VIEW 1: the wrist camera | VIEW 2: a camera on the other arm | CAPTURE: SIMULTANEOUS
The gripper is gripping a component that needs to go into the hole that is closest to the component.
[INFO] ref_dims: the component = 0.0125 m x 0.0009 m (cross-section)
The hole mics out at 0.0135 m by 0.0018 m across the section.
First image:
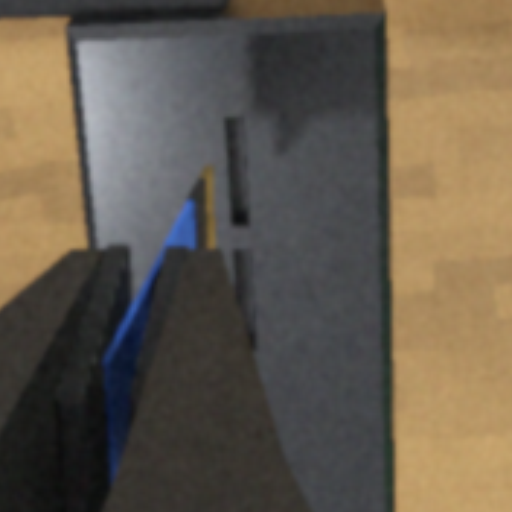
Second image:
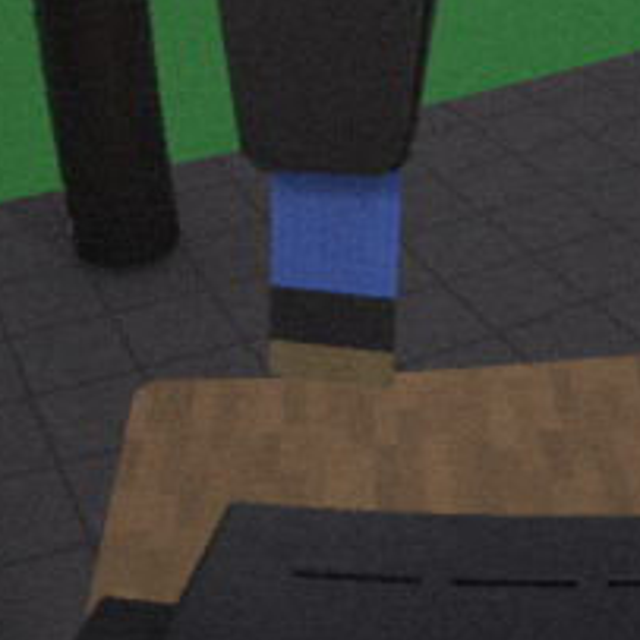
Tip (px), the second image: [331, 379]
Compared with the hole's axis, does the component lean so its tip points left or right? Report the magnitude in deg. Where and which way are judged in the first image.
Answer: Right, 7°
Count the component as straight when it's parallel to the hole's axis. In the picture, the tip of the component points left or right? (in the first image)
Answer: right
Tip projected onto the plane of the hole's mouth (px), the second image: [335, 582]
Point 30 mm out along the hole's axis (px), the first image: [226, 260]
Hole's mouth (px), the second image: [357, 575]
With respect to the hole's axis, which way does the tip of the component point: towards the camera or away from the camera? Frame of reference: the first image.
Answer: Towards
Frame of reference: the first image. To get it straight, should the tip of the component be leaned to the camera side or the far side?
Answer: Lean it 4° to the far side.
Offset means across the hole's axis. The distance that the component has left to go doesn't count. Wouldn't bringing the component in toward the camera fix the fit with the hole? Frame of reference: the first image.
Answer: No
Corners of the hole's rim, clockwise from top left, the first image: [226, 119], [241, 118], [248, 225], [233, 225]
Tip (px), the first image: [210, 221]
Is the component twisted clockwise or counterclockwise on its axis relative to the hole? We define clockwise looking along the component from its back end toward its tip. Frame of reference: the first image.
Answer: Clockwise
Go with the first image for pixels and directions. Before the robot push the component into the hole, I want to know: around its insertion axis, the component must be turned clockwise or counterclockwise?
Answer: Counterclockwise
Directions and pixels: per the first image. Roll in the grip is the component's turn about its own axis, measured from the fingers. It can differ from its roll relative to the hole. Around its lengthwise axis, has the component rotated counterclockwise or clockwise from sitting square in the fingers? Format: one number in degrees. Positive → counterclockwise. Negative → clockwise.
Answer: 0
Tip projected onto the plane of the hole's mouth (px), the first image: [221, 156]
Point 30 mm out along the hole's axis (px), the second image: [354, 317]
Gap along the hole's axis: 23.8 mm
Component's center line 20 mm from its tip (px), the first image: [172, 300]
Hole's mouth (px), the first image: [237, 173]
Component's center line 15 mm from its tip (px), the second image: [334, 244]
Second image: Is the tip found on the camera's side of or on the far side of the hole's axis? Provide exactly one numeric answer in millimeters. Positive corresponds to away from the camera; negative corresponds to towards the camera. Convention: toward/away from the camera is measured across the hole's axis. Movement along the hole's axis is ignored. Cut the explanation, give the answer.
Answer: -1.5
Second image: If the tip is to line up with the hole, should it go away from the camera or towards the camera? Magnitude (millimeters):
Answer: Away, 1.5 mm
